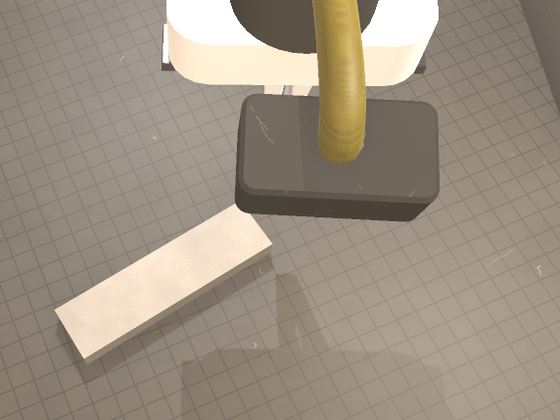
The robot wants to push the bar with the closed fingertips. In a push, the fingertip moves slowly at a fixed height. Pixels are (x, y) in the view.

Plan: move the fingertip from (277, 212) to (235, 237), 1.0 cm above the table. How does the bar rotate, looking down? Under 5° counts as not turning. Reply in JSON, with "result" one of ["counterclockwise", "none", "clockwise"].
{"result": "none"}
